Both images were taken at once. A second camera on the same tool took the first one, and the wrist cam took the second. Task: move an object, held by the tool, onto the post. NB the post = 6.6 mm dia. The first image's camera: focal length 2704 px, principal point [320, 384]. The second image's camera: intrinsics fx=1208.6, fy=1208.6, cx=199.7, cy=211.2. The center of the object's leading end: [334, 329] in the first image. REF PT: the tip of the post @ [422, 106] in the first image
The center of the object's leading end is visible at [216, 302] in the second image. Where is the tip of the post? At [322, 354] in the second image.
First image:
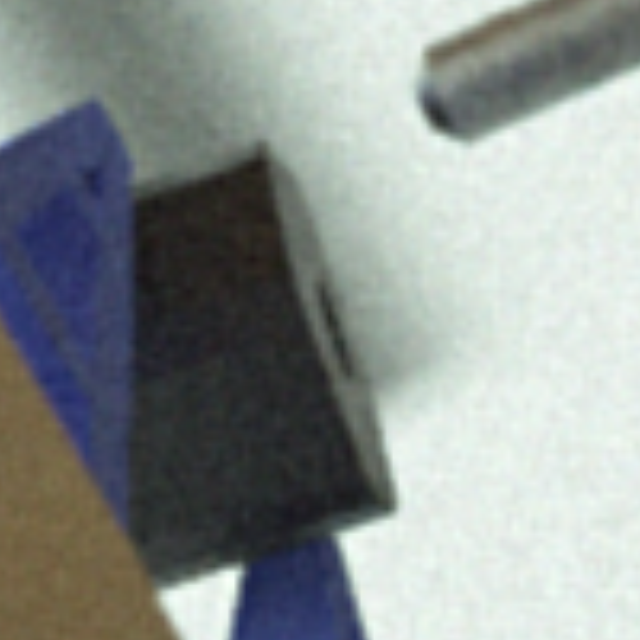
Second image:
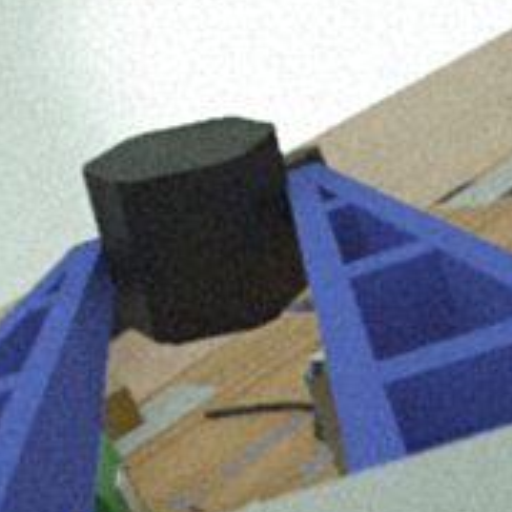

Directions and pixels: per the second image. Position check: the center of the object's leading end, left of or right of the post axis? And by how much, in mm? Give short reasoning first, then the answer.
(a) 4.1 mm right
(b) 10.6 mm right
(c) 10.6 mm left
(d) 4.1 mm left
Leading end at [216, 302], post at [322, 354]
Gap along the axis ≈ 11.0 mm
Pushed straight on, it lands at [244, 377]
Its miss has a component of 81.4 px left
Scale that way ≈ 7.69 px/mm
Offset = 81.4 / 7.69 = 10.6 mm
Answer: c

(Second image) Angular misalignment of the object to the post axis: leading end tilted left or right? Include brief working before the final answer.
Leading end at [216, 302]
20 mm back along its center line: [181, 156]
If it were straight, that would be at [163, 158]
The difference has a component of 18.1 px right
At about 8.04 px/mm, that's 18.1 / 8.04 = 2.3 mm
Its tail end leans asin(2.3 / 20) = 7° that way, so its leading end points left
Answer: Left

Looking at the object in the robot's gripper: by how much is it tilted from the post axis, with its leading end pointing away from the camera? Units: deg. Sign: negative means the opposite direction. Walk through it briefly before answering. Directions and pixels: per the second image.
Leading end at [216, 302]
20 mm back along its center line: [181, 156]
If it were straight, that would be at [163, 158]
The difference has a component of 2.4 px towards the camera
At about 1.43 px/mm, that's 2.4 / 1.43 = 1.7 mm
Its tail end leans asin(1.7 / 20) = 5° that way, so its leading end points away from the camera
Answer: 5

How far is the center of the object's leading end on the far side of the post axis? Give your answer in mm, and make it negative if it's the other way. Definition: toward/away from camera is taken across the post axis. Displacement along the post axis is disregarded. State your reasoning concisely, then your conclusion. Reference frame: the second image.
The second image: leading end at [216, 302], post at [322, 354]
The first image: leading end at [334, 329], post at [422, 106]
Let g be the gap along the axis, d the offset away from the second image's camera, and s the offset to the right in the second image
s ≈ -10.6 mm
In the second image it looks 10.7 mm out along the axis: 0.93 g + 0.36 d + 0.01 s = 10.7
In the first image it looks 10.4 mm out along the axis: 0.99 g - 0.14 d + 0.03 s = 10.4
Solving: g = 11.0 mm, d = 1.5 mm
Answer: 1.5

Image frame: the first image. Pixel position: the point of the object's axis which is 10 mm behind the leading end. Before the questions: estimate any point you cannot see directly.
[180, 381]

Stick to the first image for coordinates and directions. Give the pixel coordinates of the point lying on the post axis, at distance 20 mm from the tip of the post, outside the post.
[121, 243]

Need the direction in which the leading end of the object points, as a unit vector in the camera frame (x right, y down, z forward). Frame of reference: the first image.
[0.94, -0.32, -0.11]

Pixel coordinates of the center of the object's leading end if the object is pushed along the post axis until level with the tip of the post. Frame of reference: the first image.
[499, 257]
